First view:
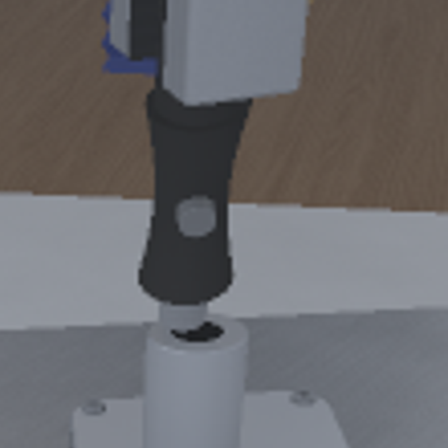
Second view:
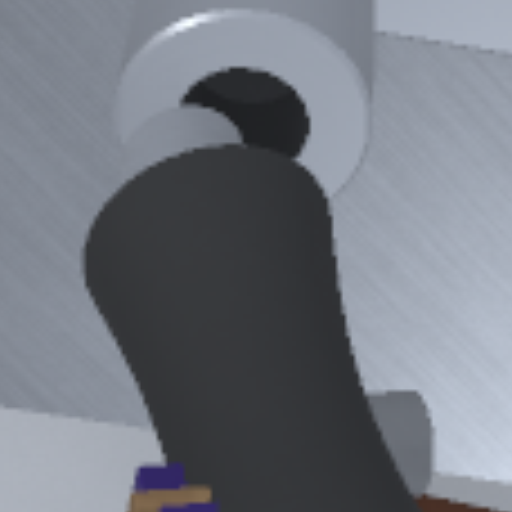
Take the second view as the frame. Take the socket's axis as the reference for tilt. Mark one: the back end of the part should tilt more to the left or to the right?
left
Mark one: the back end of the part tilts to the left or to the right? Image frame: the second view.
right
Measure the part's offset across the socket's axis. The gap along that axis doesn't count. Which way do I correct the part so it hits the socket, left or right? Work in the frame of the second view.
right
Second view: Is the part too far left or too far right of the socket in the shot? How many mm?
Left, 4 mm
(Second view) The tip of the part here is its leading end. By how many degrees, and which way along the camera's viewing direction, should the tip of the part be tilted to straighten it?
3° away from the camera
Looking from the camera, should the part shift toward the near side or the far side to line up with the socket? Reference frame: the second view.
Near side
